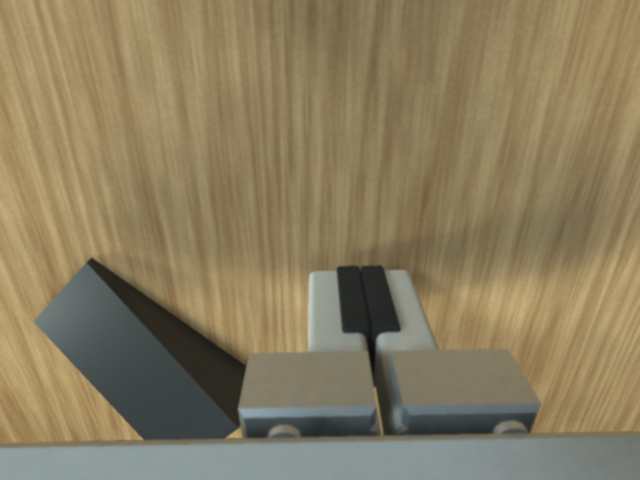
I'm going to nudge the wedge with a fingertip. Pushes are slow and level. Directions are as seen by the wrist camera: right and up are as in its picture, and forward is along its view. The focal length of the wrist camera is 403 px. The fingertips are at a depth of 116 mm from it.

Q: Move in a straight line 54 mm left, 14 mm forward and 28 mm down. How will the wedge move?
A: It slides, and turns clockwise by about 25° (seen from above).

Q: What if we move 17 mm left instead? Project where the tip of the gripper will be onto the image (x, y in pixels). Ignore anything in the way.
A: [300, 292]

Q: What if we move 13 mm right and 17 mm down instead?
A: [402, 350]
